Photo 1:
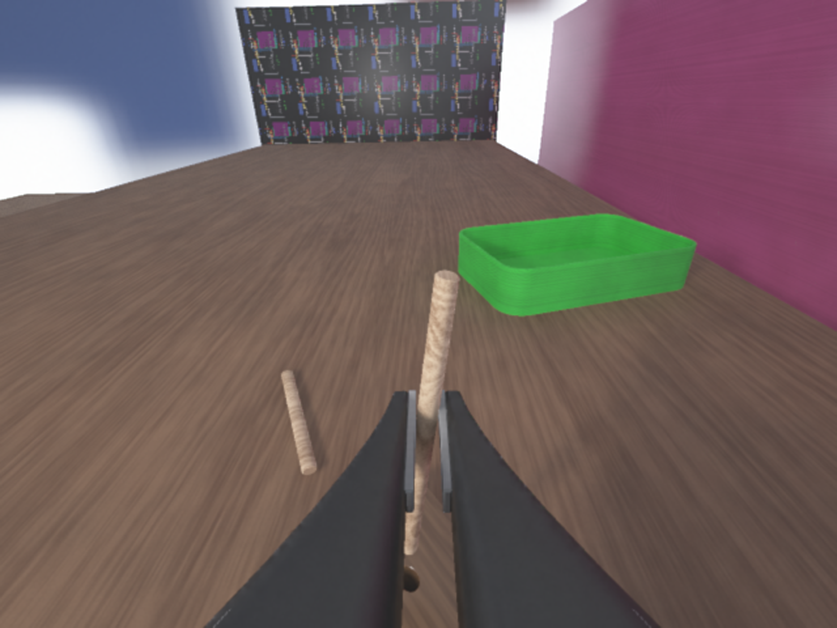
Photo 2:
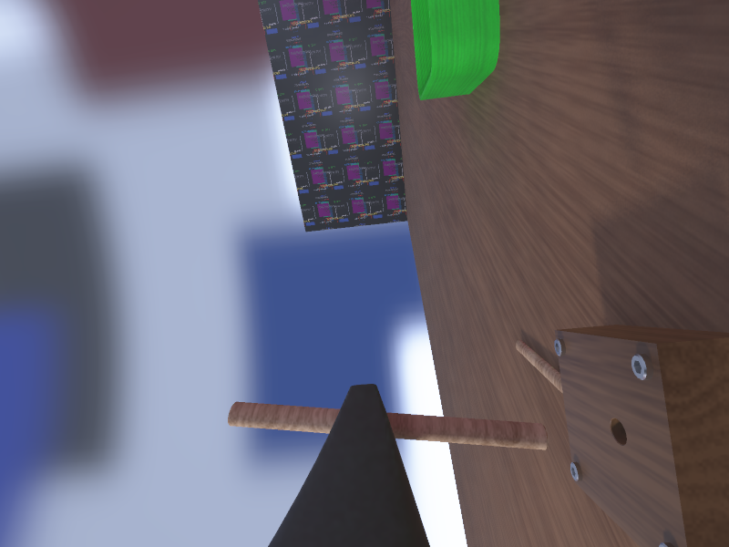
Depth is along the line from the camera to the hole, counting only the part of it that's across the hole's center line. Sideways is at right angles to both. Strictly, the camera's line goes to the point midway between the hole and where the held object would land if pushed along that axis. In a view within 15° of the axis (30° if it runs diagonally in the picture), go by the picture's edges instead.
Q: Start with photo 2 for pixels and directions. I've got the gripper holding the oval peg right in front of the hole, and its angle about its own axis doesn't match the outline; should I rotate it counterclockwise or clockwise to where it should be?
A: Rotate it 34° counterclockwise.
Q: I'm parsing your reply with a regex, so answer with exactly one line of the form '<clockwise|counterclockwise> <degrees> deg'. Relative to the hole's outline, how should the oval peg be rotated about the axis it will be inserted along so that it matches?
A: counterclockwise 34 deg
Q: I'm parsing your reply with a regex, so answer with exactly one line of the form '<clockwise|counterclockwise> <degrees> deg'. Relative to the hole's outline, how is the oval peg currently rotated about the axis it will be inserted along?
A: clockwise 34 deg
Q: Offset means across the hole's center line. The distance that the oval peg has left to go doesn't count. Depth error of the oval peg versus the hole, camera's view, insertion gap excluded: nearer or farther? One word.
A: nearer
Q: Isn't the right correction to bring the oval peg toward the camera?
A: No
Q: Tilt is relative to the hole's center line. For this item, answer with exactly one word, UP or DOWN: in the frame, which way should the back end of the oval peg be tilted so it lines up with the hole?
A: DOWN
